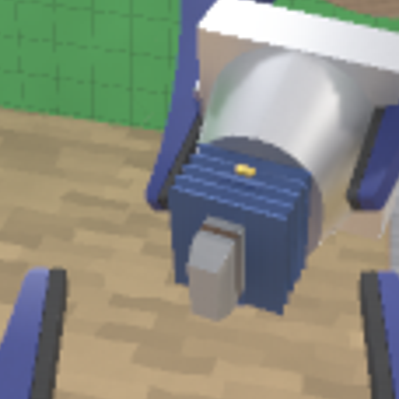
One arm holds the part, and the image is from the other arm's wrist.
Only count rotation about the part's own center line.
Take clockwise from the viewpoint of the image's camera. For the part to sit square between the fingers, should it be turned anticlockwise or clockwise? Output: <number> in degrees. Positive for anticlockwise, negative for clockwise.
20

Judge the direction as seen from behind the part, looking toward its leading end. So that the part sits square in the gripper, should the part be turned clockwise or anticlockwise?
Clockwise

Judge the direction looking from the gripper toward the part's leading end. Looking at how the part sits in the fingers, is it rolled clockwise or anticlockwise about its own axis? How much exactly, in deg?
20° anticlockwise
